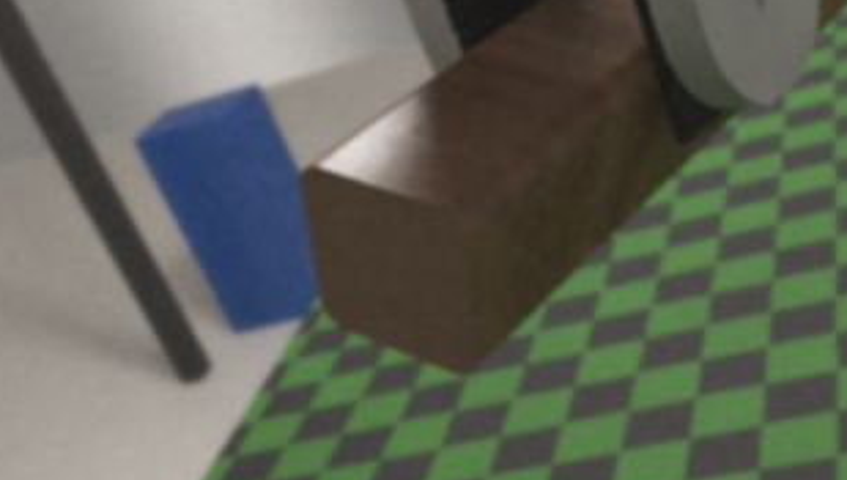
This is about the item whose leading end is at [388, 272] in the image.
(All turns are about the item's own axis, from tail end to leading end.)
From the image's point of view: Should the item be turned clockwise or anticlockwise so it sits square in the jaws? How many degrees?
Anticlockwise, 20.6°
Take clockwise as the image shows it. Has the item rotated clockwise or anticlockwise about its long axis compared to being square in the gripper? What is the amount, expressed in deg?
Clockwise, 20.6°
